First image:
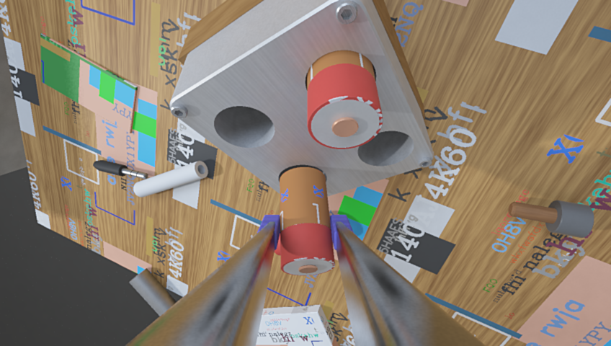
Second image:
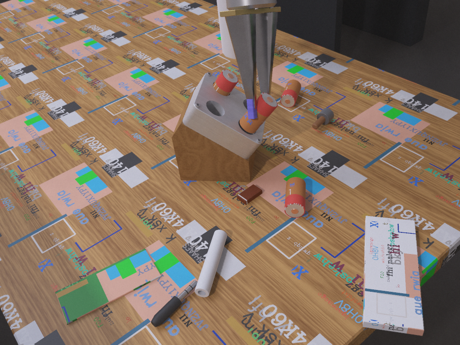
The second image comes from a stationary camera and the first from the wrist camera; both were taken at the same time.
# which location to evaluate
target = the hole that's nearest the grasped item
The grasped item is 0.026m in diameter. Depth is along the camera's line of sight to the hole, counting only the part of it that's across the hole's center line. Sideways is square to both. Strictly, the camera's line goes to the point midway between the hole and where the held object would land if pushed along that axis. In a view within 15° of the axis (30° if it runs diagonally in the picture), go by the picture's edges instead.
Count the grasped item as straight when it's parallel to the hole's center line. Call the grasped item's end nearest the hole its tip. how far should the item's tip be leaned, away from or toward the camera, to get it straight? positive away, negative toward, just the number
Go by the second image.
+3°
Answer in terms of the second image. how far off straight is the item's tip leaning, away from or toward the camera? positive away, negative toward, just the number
-3°
